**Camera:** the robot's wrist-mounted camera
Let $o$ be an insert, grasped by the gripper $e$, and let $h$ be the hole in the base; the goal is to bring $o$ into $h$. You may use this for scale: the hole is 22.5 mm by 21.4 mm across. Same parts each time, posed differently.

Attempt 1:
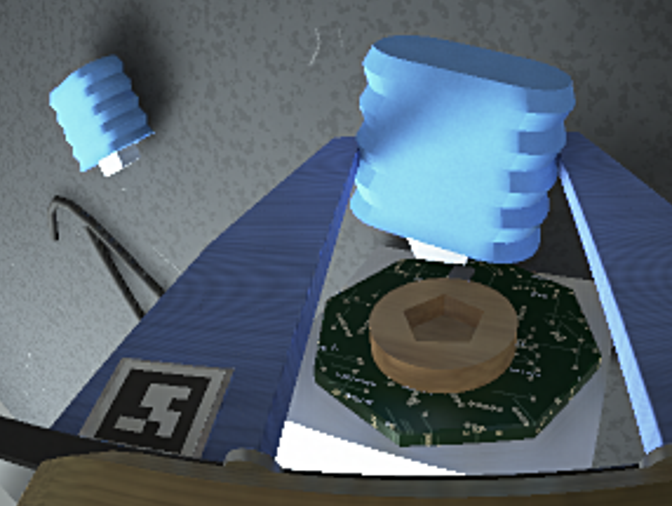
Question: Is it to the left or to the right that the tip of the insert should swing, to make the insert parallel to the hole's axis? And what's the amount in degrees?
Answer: Right, 9°
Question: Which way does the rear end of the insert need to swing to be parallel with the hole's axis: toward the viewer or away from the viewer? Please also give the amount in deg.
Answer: Away, 3°
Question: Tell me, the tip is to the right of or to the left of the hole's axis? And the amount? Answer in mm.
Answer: Left, 1 mm
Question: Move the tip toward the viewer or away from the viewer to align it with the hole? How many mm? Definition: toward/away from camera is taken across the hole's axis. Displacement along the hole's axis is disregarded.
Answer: Away, 3 mm

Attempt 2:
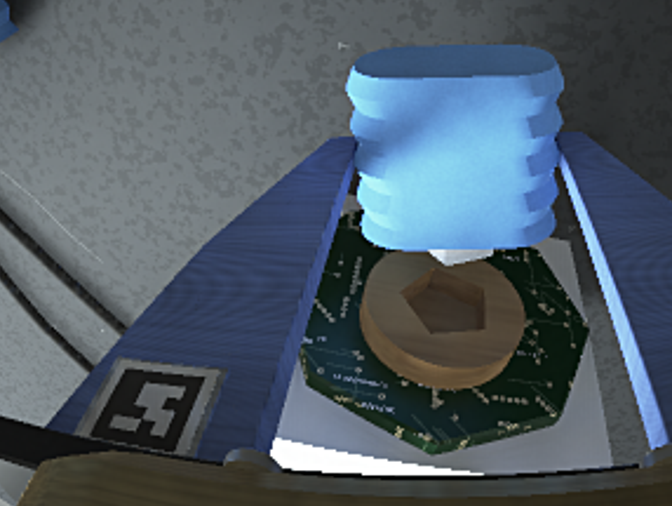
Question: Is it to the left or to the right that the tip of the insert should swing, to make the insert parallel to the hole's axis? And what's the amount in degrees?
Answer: Left, 17°
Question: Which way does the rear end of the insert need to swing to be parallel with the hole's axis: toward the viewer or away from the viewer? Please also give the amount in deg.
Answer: Toward, 3°
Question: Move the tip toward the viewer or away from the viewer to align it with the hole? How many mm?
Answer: Toward, 10 mm

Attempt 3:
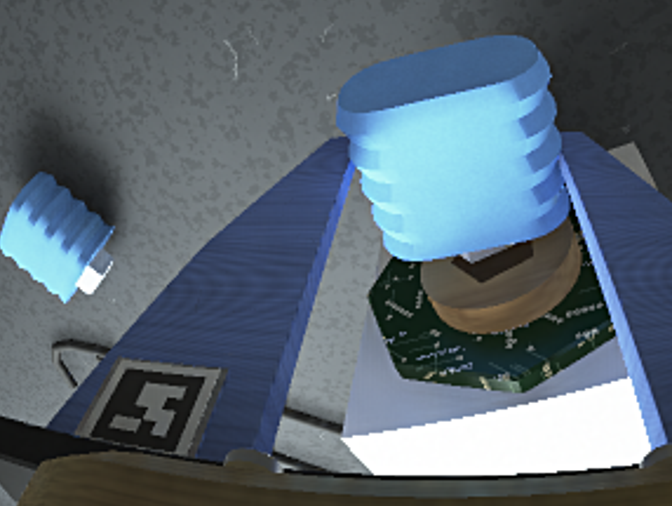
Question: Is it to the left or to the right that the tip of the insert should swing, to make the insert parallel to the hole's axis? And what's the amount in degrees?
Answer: Right, 7°
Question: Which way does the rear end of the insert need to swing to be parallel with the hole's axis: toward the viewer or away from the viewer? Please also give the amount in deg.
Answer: Away, 7°
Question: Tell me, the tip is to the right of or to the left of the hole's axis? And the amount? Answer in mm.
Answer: Left, 2 mm
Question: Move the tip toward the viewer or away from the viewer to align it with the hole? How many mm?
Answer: Toward, 3 mm

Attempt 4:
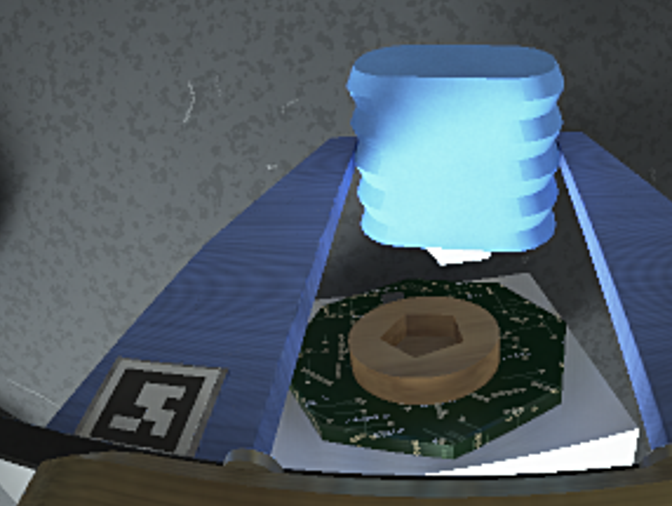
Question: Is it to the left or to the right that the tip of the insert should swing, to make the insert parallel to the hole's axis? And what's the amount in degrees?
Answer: Right, 1°
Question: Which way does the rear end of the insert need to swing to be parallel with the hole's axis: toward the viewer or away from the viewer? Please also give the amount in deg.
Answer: Away, 10°
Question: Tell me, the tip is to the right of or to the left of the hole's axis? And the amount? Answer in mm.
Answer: Right, 11 mm
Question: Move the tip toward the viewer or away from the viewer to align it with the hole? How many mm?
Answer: Away, 1 mm

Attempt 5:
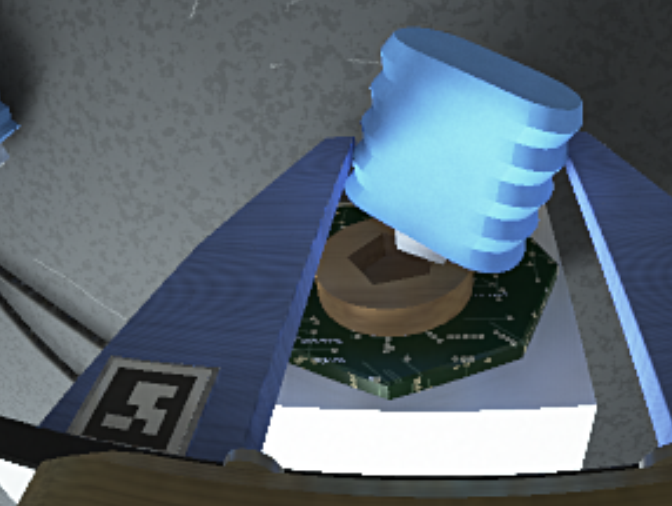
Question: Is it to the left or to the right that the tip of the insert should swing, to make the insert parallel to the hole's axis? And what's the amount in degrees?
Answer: Right, 19°
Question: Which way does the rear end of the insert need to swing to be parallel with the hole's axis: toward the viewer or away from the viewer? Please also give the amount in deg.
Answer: Away, 2°
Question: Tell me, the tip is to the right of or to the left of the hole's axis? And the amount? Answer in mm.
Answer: Right, 8 mm
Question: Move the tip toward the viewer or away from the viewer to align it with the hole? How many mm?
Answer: Away, 1 mm
